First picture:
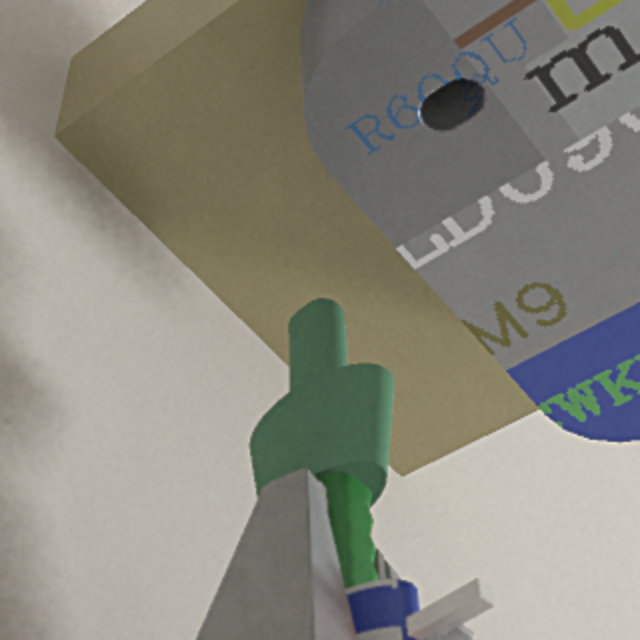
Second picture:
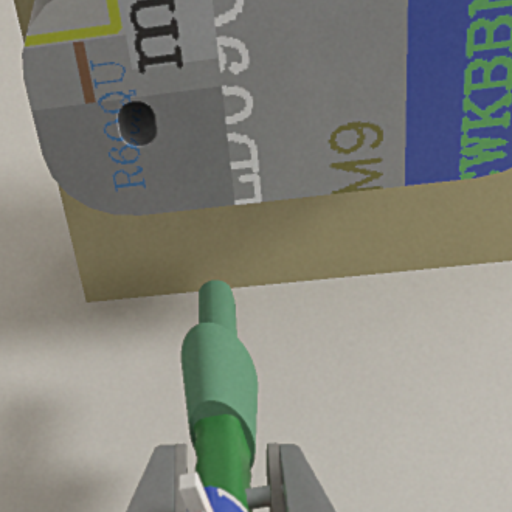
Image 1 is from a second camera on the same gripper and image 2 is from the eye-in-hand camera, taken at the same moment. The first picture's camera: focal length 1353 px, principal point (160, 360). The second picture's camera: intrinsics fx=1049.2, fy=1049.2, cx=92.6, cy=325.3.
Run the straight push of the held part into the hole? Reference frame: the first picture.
Not yet. Twist the held part 8 degrees clockwise, as seen from its rear end. Shift the held part 16.2 mm right and 18.2 mm to the near side. Then guide it straight in.

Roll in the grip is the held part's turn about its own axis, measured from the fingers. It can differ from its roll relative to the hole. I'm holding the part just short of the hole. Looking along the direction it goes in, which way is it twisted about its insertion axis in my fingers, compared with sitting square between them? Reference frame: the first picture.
Counterclockwise

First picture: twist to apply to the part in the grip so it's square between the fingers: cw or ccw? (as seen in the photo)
cw

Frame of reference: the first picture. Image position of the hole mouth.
(452, 105)

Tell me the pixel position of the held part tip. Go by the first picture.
(316, 318)

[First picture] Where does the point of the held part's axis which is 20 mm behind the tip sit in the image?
(321, 452)

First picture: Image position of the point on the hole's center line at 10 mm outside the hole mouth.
(462, 160)

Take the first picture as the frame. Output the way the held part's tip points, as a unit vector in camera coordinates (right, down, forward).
[0.06, -0.66, 0.74]

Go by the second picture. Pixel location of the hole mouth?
(137, 124)

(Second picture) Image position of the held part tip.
(216, 297)

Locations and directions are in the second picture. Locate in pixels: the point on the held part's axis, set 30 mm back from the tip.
(223, 462)

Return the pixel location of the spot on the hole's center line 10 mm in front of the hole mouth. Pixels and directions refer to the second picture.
(134, 166)

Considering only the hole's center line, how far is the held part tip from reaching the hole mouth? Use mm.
9.4 mm

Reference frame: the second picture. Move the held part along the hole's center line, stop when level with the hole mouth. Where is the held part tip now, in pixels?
(215, 255)

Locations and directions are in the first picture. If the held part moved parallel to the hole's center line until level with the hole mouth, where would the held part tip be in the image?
(314, 265)
